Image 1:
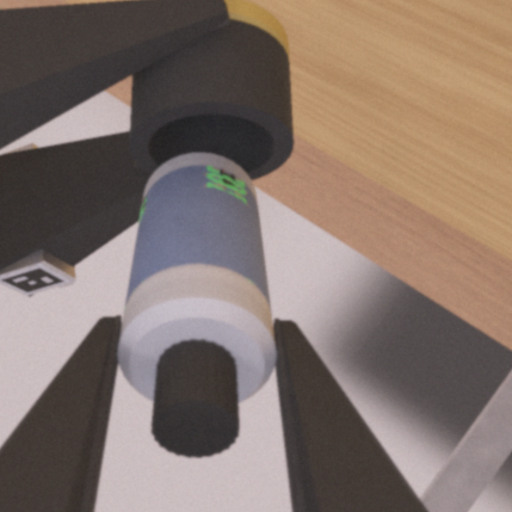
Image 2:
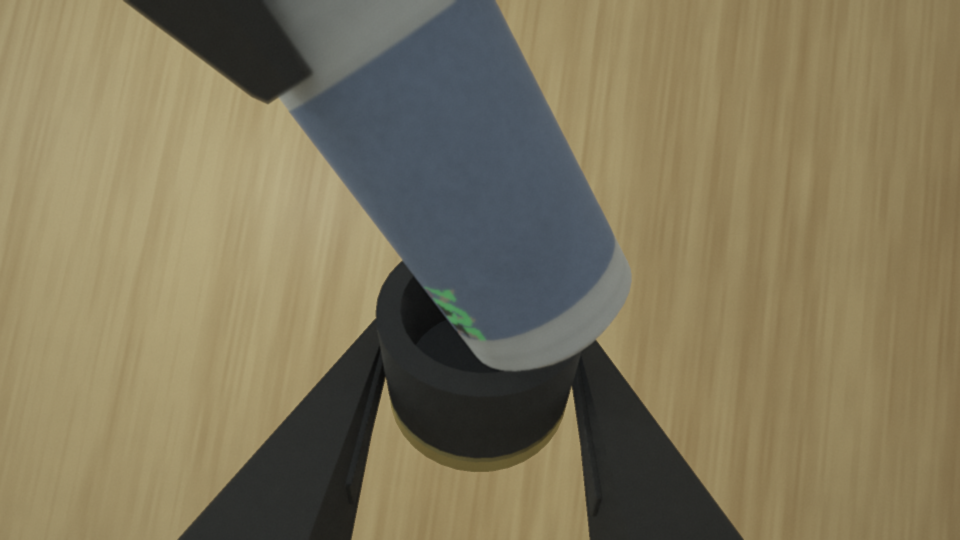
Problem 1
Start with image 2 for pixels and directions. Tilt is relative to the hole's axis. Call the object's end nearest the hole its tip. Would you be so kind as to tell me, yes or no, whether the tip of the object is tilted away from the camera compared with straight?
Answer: No

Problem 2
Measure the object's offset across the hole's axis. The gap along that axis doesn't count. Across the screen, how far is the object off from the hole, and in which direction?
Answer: 11 mm to the right

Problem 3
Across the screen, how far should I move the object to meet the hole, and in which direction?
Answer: 11 mm to the left

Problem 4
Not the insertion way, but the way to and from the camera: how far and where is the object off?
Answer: 5 mm too close to the camera

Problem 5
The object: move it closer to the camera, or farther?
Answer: Farther

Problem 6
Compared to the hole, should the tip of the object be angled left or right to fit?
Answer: Left.
